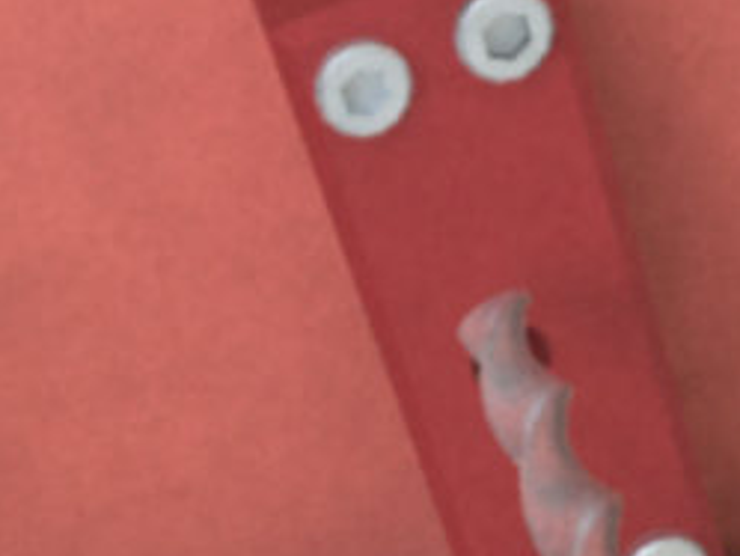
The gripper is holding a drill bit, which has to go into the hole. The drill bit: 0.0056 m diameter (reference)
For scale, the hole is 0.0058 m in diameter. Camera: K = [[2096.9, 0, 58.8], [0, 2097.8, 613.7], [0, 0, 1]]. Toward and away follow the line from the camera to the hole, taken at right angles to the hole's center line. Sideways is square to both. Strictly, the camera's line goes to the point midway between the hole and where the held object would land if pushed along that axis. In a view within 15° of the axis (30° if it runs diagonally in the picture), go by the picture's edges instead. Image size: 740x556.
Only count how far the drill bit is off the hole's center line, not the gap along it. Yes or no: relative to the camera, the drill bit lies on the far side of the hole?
No

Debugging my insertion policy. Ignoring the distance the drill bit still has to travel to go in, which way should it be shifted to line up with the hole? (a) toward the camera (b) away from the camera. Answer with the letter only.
b

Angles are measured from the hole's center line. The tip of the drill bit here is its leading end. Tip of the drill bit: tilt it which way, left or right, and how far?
1.8° to the left

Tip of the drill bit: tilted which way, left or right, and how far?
1.8° to the right
